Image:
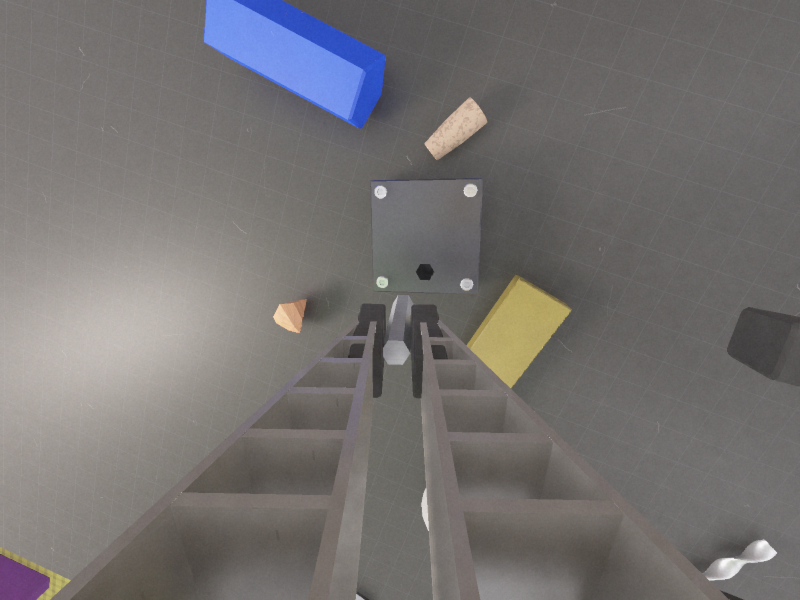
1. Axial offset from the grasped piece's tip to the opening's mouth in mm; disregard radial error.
Can't tell exactly when looking along the axis: roughly 33 to 52 mm. A side view would settle it.
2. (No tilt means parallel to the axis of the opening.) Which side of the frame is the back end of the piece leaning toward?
Right
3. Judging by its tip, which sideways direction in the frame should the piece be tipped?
Right
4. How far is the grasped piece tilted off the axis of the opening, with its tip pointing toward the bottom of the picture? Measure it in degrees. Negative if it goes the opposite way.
-1
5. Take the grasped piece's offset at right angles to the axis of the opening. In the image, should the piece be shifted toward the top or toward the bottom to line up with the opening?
Toward the top
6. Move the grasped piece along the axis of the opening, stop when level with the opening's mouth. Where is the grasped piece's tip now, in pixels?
[415, 282]
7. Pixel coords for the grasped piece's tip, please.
[403, 303]
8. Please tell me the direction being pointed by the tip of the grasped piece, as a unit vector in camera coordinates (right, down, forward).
[0.07, -0.27, 0.96]
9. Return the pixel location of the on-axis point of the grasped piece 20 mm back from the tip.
[400, 319]
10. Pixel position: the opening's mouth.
[425, 272]
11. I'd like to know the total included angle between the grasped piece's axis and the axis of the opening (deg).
6
